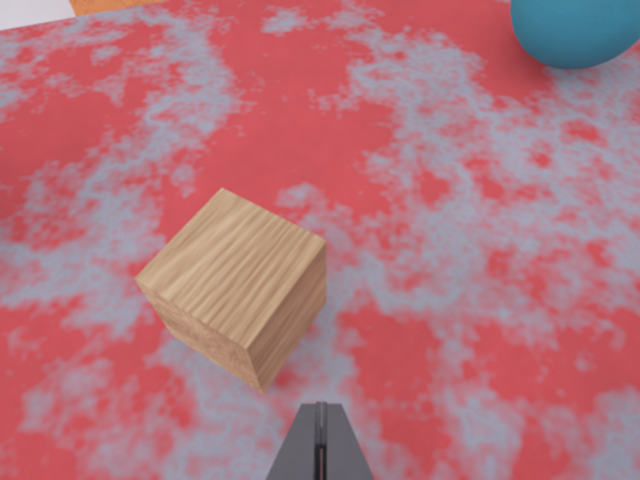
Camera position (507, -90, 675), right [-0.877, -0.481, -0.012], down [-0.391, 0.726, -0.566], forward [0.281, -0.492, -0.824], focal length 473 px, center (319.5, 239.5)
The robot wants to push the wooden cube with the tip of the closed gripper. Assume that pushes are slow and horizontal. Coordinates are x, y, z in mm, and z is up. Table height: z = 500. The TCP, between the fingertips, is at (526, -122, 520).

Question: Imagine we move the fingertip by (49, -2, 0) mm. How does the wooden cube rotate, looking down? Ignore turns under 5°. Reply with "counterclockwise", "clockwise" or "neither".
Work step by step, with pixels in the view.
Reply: The push goes from (321, 420) to (198, 345).
In the view, it goes mostly left.
The center of mass is at (242, 291).
The push's line passes below the center of mass.
Pushing left, below the center of mass, turns it clockwise.
Answer: clockwise

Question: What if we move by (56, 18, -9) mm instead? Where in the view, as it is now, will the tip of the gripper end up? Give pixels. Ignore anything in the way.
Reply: (152, 394)

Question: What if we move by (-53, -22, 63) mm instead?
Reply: (612, 373)

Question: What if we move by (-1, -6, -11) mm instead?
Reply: (333, 414)

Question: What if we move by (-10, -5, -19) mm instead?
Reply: (353, 436)
